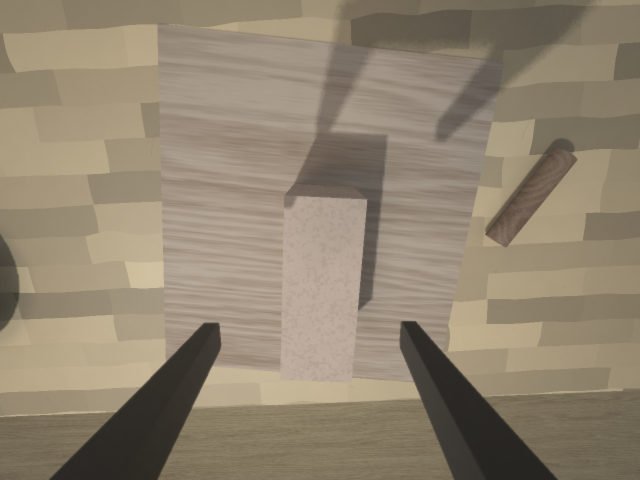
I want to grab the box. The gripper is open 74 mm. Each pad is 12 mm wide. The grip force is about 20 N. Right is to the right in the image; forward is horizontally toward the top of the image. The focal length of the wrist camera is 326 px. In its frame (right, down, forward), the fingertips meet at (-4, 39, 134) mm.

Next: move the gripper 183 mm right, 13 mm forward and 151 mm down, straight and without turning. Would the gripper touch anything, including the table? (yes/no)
no
